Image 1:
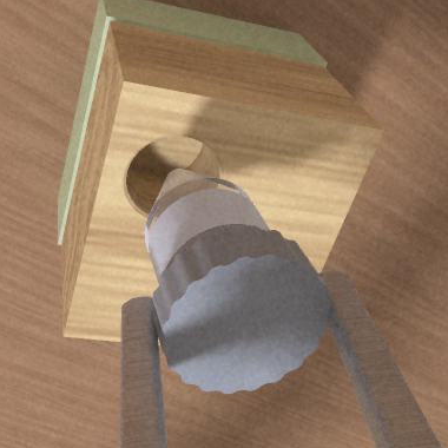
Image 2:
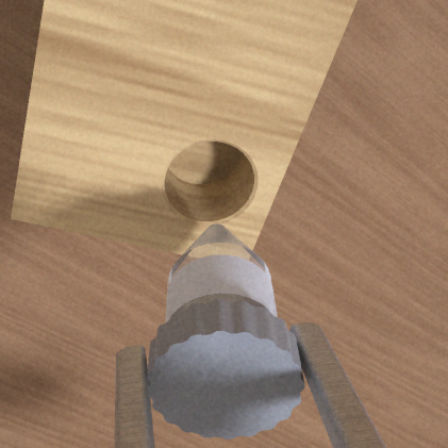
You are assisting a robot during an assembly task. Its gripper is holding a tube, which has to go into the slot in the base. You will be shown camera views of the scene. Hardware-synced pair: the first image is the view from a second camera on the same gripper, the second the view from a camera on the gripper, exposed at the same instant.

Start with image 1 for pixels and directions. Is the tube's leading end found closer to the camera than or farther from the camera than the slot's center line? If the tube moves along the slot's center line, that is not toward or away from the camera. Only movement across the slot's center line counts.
closer

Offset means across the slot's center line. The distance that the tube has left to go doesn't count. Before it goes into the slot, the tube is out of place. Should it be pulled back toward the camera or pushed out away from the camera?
Pushed out

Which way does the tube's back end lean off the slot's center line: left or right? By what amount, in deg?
right, 4°
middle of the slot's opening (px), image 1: [174, 180]
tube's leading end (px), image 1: [178, 179]
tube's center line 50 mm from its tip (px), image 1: [232, 294]
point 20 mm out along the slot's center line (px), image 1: [185, 217]
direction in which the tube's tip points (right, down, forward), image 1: [-0.21, -0.48, 0.85]
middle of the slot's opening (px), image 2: [209, 184]
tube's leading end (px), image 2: [216, 233]
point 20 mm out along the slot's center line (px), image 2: [216, 217]
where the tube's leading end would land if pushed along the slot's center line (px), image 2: [211, 208]
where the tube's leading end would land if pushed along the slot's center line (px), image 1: [170, 154]

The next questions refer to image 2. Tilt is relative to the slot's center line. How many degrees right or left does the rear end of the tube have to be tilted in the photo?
4° right.

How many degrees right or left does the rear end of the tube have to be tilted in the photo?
4° right.

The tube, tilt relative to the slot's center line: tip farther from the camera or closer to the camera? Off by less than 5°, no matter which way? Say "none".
none
